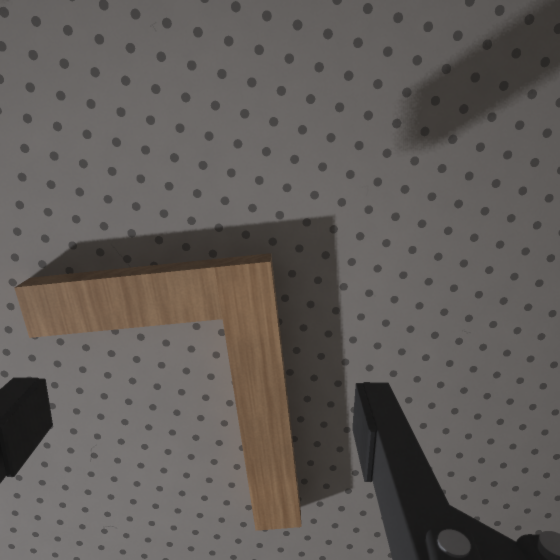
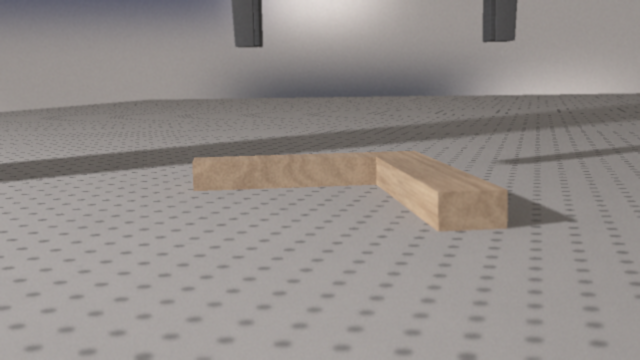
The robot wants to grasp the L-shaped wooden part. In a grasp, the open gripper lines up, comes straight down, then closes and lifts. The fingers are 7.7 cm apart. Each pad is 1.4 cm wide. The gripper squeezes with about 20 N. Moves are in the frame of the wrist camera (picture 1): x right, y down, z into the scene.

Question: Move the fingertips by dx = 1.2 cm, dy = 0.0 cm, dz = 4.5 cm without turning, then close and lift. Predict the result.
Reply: It's held firmly, and lifts cleanly.

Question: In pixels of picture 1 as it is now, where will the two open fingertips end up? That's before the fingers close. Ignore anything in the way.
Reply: (145, 367) and (366, 370)

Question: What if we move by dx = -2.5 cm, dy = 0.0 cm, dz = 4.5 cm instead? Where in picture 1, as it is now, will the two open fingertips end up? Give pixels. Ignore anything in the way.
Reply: (39, 368) and (260, 371)

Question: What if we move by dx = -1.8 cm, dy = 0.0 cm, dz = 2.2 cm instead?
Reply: (25, 382) and (282, 385)

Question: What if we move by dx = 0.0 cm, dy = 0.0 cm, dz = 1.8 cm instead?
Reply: (80, 385) and (343, 389)
